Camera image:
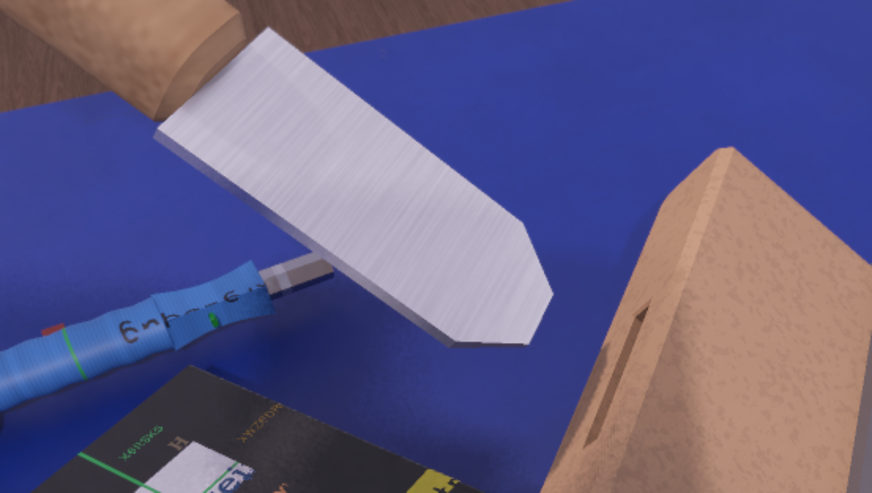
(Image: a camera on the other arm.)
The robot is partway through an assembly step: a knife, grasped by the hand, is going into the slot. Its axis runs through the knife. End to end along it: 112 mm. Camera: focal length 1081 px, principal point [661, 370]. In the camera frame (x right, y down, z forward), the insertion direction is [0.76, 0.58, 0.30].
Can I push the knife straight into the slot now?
Yes. It's lined up and straight, so guide it straight in.

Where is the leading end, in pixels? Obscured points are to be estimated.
[539, 320]

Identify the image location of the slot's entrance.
[615, 371]

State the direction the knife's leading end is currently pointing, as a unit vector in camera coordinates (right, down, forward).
[0.76, 0.58, 0.29]

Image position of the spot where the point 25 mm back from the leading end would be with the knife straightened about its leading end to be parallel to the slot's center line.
[372, 195]

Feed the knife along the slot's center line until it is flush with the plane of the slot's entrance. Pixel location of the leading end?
[613, 374]
